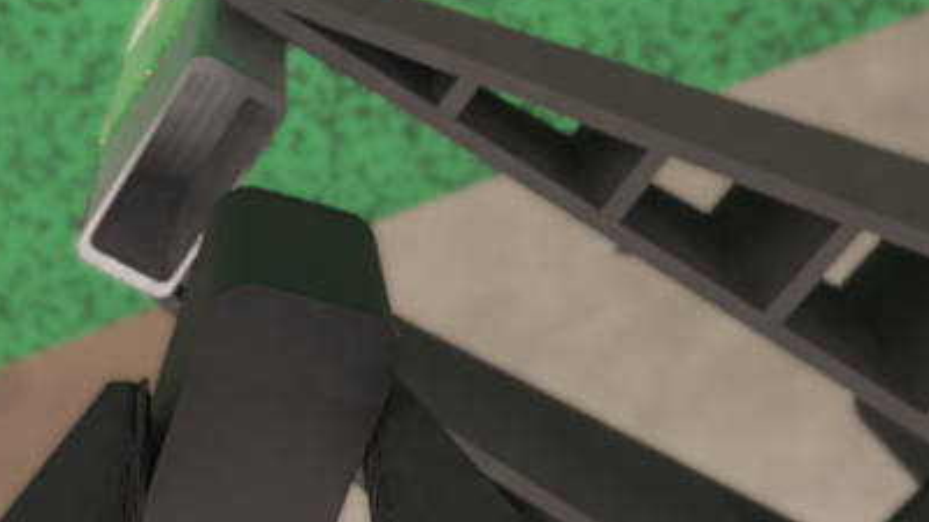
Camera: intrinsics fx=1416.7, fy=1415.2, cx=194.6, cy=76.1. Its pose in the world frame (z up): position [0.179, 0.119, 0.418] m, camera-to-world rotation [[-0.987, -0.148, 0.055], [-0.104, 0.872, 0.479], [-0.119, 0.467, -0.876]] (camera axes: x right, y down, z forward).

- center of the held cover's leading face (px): [254, 345]
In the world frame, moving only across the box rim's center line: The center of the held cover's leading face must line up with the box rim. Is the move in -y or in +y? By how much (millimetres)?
5.8 mm -y
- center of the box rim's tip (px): [180, 180]
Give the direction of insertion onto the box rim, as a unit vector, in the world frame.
[0.04, 0.11, -0.99]
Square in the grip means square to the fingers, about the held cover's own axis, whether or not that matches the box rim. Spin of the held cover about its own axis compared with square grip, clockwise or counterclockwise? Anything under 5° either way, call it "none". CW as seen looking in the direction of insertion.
clockwise
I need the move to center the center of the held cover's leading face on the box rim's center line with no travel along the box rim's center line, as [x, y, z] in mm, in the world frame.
[9.5, -5.8, -0.2]
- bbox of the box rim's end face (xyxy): [71, 49, 295, 302]
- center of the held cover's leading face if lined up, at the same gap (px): [163, 281]
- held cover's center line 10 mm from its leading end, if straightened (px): [251, 406]
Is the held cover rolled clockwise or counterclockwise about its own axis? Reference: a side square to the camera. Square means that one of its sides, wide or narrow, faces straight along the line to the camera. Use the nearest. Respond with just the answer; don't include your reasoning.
clockwise
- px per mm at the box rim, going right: 9.1
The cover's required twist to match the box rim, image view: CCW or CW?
CW
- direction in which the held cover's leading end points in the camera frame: [0.02, -0.33, 0.94]
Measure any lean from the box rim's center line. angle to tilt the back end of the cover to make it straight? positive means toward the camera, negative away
-2.8°
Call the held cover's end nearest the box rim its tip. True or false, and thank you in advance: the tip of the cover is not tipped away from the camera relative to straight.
False
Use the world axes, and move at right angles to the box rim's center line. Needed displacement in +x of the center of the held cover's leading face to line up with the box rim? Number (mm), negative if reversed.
9.5
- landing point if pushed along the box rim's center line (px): [259, 237]
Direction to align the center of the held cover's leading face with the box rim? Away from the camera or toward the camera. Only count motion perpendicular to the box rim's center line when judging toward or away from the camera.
toward
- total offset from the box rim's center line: 11.1 mm
